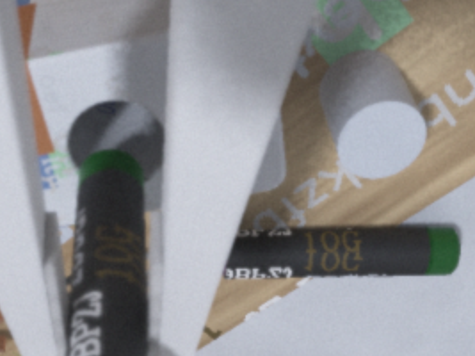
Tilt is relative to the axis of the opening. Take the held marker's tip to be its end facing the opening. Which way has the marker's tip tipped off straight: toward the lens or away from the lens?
Away from the lens, by 2°.
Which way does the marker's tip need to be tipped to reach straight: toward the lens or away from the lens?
Toward the lens, by 2°.
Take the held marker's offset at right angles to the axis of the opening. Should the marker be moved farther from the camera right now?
No
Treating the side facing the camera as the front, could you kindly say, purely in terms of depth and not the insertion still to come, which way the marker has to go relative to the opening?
Toward the front
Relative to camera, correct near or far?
Near
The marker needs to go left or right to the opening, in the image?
Right
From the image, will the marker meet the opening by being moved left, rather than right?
No
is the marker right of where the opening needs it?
no
